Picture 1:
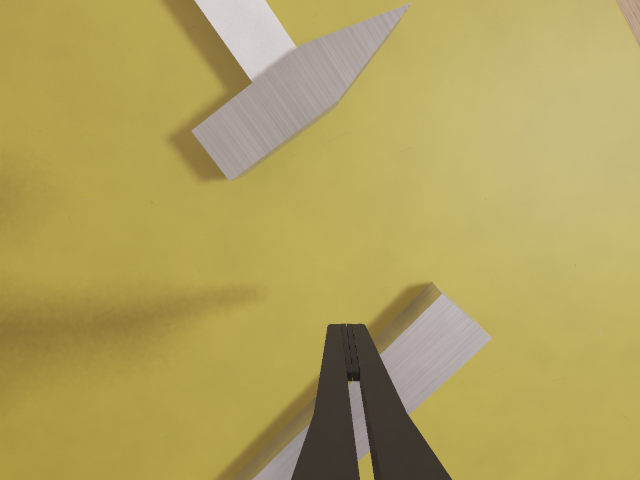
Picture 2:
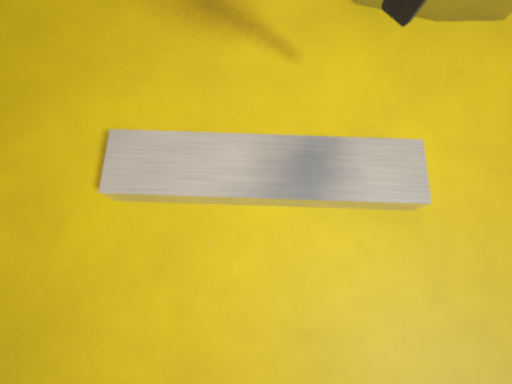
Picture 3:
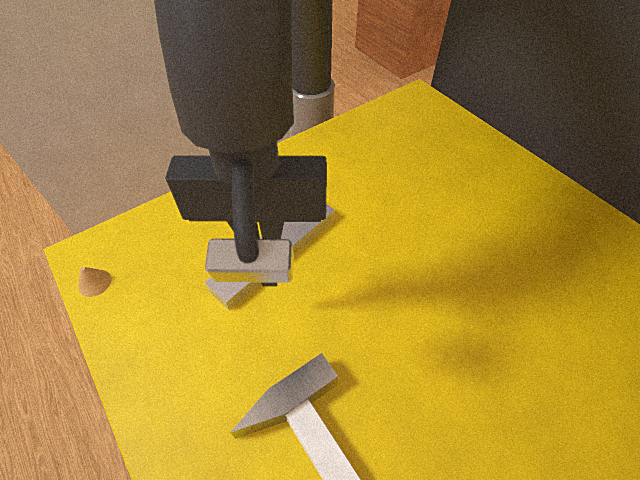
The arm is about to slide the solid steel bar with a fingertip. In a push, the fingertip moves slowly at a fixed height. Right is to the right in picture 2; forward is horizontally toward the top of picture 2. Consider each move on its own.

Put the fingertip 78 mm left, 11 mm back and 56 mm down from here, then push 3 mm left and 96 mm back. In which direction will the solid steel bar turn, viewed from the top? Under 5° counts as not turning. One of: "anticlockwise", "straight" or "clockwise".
anticlockwise

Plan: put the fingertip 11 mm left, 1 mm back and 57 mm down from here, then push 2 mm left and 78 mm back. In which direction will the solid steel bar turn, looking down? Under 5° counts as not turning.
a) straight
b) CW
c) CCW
b

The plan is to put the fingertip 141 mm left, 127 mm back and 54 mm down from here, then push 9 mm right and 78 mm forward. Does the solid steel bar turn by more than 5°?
Yes.
